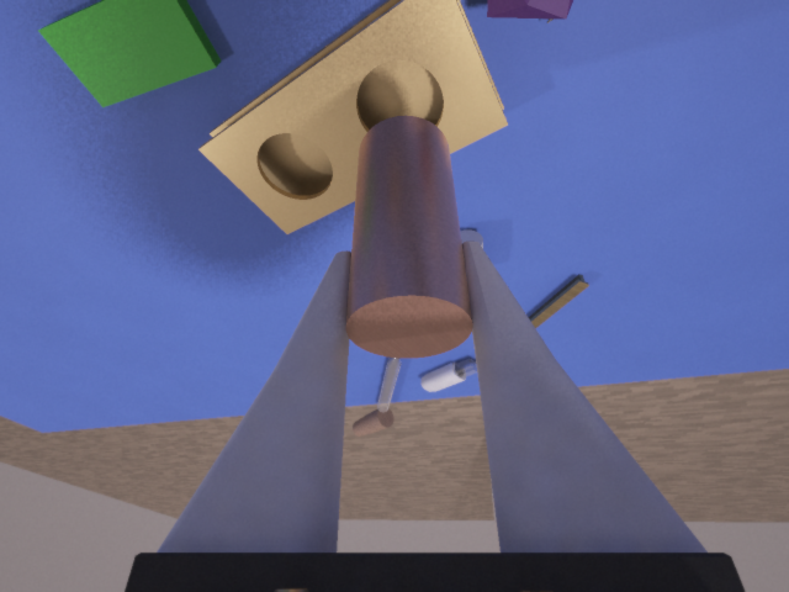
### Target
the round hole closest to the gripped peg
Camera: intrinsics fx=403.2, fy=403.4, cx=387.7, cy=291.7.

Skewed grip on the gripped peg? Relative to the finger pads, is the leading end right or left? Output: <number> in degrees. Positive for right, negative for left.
0

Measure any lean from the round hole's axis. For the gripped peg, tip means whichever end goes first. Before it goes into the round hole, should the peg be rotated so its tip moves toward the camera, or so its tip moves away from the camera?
It should be rotated so its tip moves away from the camera.

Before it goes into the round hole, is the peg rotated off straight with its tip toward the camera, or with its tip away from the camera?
It's rotated with its tip toward the camera.

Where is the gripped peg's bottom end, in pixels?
(404, 157)

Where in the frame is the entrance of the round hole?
(399, 107)

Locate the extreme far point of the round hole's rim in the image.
(396, 147)

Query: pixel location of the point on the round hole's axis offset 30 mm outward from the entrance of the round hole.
(394, 150)

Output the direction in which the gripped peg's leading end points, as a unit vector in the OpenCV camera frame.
[0.00, -0.82, 0.57]

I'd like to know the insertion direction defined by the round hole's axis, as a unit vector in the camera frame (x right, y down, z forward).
[0.07, -0.76, 0.64]

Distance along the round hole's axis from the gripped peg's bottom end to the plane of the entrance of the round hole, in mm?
34.4 mm

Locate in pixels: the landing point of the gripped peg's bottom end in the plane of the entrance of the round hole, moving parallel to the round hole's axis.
(408, 107)
